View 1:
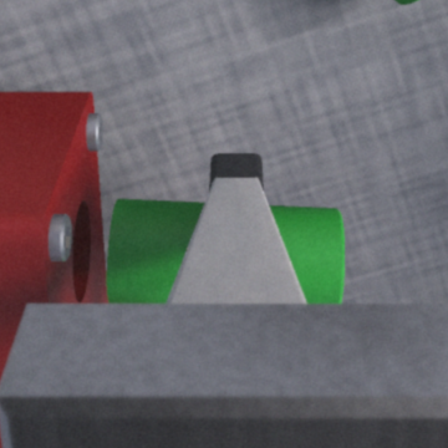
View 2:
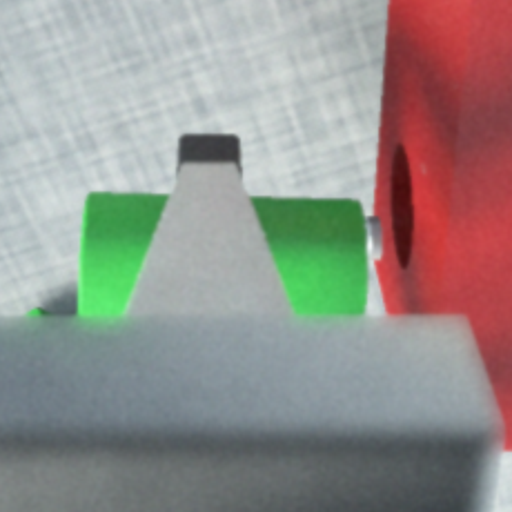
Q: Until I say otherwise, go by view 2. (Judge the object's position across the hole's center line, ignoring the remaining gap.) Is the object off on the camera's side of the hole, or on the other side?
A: the camera's side
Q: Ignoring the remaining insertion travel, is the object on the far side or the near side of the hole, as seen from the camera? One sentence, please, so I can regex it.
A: It is on the near side.
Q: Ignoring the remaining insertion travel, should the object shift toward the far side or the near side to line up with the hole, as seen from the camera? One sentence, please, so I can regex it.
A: It should shift toward the far side.
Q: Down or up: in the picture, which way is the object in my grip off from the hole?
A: down
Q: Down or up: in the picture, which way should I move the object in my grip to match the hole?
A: up
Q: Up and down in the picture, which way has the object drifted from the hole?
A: Down
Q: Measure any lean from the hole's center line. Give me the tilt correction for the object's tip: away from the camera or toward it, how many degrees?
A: Toward the camera, 2°
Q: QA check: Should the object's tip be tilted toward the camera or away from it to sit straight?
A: The tip should be tilted 2° toward the camera.
